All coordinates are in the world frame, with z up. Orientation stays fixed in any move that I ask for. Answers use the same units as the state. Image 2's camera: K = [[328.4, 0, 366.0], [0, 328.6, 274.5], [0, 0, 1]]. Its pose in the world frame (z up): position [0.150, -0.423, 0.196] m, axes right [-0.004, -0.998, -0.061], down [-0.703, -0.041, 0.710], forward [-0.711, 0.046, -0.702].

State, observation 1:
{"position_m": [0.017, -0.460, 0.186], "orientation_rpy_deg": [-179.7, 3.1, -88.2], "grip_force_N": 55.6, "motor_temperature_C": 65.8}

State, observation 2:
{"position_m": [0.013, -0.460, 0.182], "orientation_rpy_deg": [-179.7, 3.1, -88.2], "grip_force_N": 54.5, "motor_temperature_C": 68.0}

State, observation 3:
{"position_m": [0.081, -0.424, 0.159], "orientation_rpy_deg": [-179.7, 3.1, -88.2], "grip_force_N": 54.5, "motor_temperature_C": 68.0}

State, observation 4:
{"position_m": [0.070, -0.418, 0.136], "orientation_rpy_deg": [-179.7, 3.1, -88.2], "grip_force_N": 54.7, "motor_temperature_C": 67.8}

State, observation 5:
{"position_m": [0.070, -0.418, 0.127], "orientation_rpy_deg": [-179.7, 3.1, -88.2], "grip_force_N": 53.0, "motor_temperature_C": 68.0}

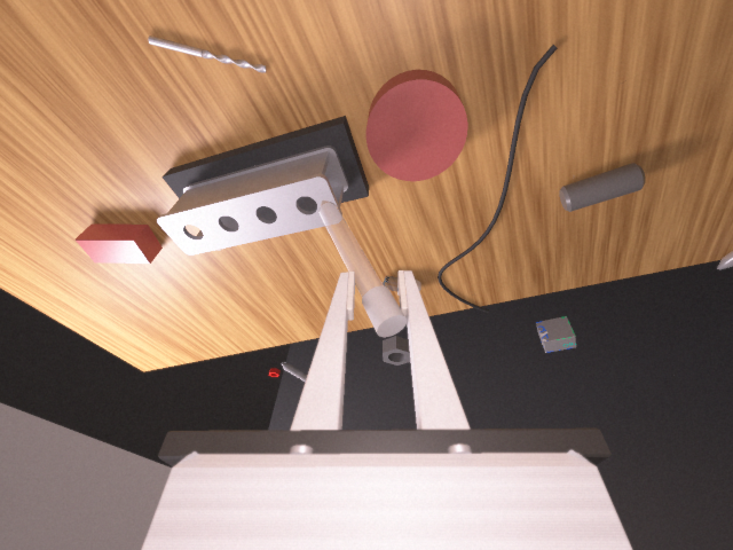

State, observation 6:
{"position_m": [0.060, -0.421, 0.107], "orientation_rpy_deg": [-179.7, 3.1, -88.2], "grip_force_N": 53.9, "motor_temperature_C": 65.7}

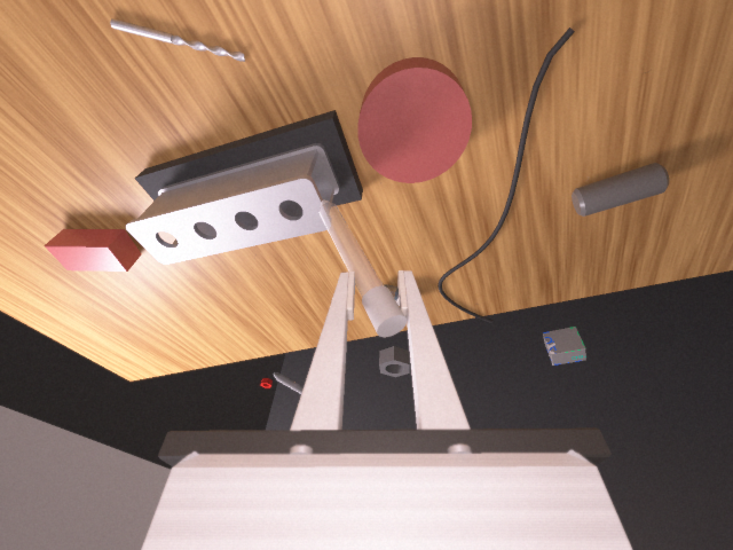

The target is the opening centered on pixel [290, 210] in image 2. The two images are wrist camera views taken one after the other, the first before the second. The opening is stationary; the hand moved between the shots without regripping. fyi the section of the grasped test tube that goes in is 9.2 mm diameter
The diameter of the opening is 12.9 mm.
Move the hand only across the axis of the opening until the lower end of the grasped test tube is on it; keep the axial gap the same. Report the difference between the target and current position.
[-0.007, 0.018, 0.000]
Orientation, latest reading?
[-179.7, 3.1, -88.2]
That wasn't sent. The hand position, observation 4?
[0.070, -0.418, 0.136]
